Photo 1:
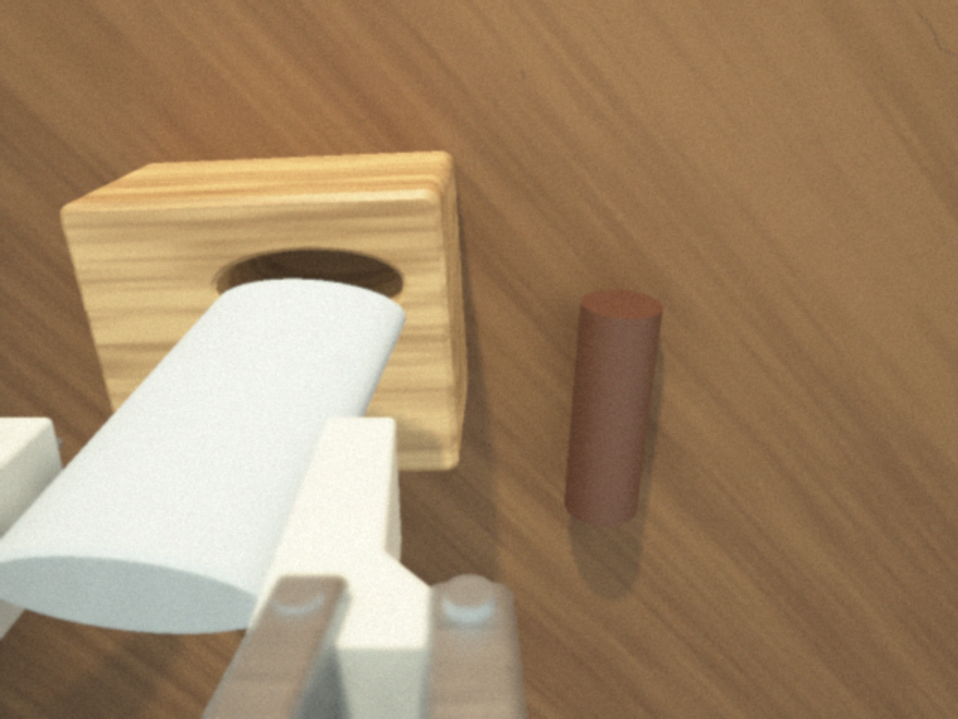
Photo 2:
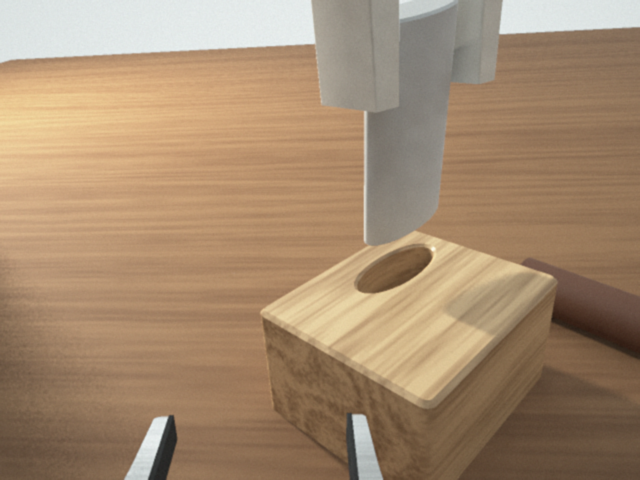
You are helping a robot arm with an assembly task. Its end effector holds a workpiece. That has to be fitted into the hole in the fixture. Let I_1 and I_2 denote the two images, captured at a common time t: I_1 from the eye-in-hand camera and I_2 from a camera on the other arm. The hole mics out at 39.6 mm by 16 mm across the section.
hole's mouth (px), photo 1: [308, 288]
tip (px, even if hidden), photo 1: [311, 310]
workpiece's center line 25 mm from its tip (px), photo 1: [263, 381]
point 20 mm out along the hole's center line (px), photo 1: [283, 325]
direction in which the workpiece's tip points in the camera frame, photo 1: [0.13, -0.51, 0.85]
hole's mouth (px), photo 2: [396, 266]
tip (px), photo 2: [402, 222]
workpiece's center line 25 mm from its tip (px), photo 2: [406, 158]
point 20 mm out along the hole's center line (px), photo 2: [397, 215]
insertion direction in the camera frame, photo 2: [0.06, 0.89, 0.46]
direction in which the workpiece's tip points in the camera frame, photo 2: [0.05, 0.81, 0.59]
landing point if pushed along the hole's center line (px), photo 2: [401, 260]
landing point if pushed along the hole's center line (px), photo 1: [328, 282]

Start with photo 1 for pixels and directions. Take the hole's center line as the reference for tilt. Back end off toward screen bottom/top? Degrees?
Toward screen bottom, 6.4°

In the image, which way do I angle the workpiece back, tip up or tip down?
Tip down

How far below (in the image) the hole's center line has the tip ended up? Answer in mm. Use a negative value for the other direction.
-1.3

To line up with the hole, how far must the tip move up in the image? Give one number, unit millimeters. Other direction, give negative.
-1.3

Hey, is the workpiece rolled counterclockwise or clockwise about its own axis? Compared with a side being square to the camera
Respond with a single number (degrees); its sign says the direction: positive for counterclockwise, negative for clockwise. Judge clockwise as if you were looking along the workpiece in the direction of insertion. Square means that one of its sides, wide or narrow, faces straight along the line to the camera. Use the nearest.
35.4

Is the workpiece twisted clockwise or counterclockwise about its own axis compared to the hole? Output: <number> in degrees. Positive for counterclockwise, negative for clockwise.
-2.7

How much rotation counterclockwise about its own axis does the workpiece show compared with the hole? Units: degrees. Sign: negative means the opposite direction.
-2.7

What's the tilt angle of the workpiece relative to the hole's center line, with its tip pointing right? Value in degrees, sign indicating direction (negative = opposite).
5.4

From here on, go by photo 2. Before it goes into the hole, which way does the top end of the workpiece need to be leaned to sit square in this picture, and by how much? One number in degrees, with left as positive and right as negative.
1.7°

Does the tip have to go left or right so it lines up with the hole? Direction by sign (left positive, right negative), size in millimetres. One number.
1.6
